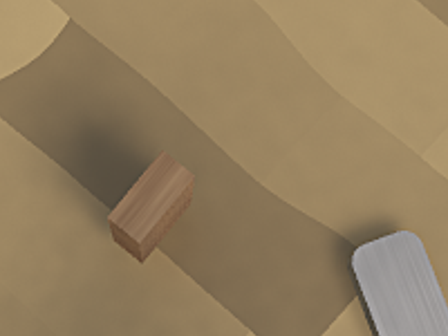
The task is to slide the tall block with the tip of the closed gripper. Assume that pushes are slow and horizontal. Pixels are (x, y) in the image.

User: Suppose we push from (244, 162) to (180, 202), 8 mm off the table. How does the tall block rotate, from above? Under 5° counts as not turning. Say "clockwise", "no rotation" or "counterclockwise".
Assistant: no rotation
